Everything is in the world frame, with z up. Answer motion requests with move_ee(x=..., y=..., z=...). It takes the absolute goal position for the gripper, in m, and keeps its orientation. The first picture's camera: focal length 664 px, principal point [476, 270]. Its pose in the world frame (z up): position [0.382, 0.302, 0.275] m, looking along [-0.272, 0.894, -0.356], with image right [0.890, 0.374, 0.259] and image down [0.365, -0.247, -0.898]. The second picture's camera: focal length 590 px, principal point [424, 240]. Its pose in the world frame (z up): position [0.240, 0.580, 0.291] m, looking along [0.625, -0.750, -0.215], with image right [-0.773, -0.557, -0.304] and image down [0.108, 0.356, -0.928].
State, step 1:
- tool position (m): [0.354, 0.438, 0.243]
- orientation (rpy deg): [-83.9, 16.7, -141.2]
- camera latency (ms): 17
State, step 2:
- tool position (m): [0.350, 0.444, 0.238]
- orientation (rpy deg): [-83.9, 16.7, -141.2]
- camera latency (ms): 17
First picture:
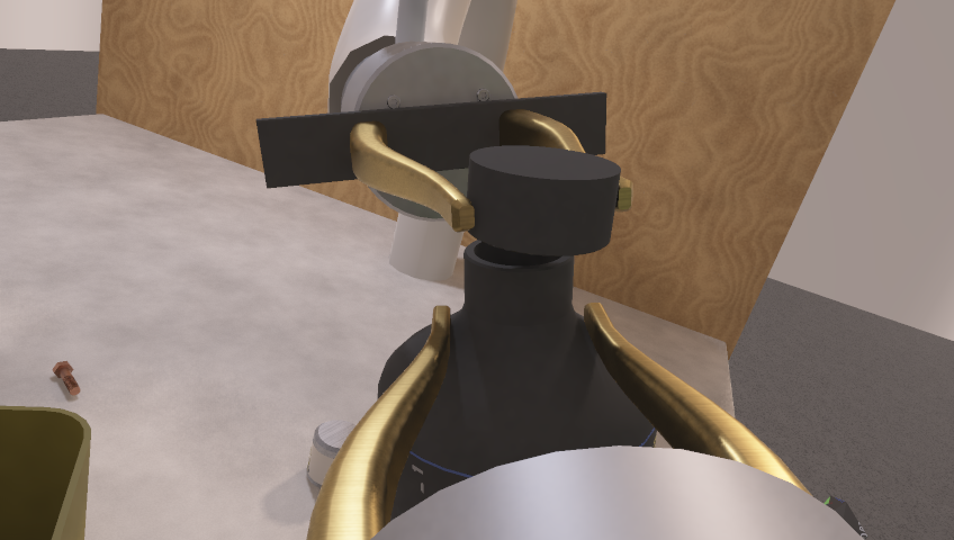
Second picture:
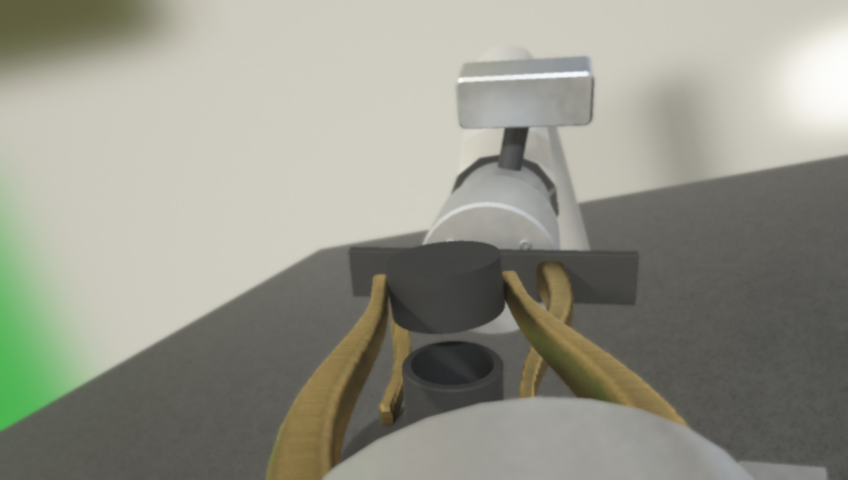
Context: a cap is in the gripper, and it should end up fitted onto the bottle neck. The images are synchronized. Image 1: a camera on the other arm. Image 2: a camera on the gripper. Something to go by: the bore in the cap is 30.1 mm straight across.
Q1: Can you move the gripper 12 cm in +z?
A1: move_ee(x=0.350, y=0.444, z=0.358)

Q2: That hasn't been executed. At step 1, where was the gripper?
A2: [0.354, 0.438, 0.243]

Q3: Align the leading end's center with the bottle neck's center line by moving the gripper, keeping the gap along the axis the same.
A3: move_ee(x=0.341, y=0.456, z=0.237)
